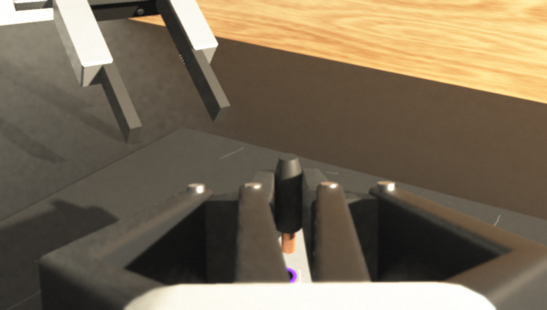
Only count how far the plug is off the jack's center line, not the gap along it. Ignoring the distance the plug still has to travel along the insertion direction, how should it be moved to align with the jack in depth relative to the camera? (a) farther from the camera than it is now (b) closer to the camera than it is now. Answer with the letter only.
b

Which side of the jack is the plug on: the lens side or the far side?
the far side

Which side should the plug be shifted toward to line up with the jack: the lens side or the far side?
the lens side

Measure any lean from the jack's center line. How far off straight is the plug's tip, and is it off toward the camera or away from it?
11°, toward the camera

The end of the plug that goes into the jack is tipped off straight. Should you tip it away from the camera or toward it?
away

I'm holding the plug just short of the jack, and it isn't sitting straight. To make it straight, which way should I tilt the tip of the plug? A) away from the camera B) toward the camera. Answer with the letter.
A

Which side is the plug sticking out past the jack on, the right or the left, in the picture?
right

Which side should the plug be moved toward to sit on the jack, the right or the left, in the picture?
left
